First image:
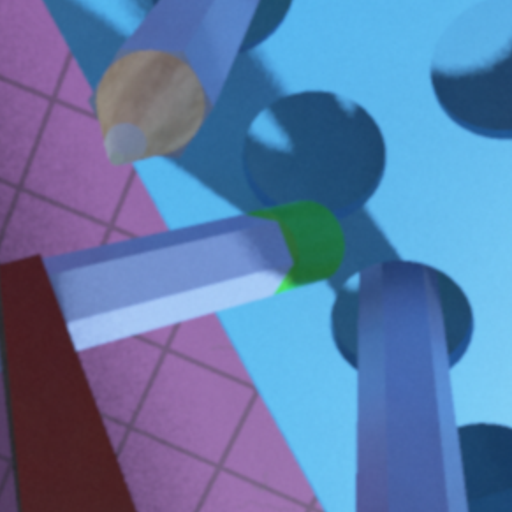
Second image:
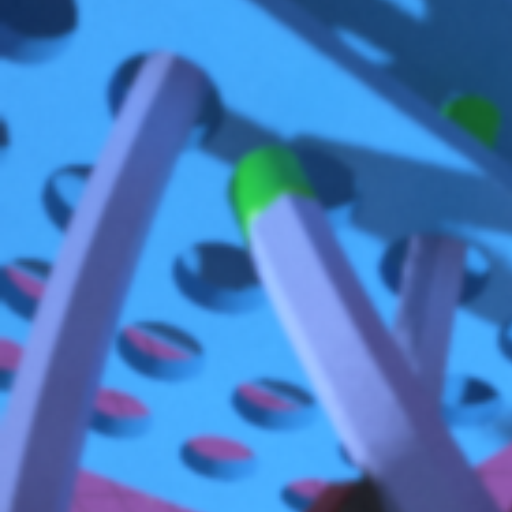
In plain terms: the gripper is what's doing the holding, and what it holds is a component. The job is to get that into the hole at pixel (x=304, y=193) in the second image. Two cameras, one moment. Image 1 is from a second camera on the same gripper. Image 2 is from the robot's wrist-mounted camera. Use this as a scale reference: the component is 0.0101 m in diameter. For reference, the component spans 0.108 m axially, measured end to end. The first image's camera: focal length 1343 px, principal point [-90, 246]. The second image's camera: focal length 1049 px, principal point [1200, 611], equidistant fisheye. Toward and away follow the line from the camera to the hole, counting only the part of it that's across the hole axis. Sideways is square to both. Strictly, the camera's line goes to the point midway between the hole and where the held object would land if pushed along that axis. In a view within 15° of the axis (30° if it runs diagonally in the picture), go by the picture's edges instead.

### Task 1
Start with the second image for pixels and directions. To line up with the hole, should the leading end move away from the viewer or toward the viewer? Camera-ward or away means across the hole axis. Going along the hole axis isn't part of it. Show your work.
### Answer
The second image: leading end at [260, 178], hole at [304, 193]
The first image: leading end at [313, 240], hole at [313, 158]
Let g be the gap along the axis, d the offset away from the second image's camera, and s the offset to the right in the second image
s ≈ -6.4 mm
In the second image it looks -0.3 mm out along the axis: 0.77 g + 0.64 d + 0.02 s = -0.3
In the first image it looks 9.9 mm out along the axis: 0.28 g - 0.76 d - 0.59 s = 9.9
Solving: g = 5.0 mm, d = -6.2 mm
Answer: Away
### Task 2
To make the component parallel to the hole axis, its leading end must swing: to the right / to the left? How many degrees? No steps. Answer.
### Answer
Right, 29°
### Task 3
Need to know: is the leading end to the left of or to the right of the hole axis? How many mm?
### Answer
Left, 6.4 mm
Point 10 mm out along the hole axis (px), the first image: [310, 181]
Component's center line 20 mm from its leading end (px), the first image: [204, 267]
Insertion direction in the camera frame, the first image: [0.30, -0.33, 0.89]
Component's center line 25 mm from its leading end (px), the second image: [322, 304]
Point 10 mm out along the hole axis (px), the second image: [285, 254]
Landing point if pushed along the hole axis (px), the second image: [272, 148]
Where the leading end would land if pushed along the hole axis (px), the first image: [315, 227]
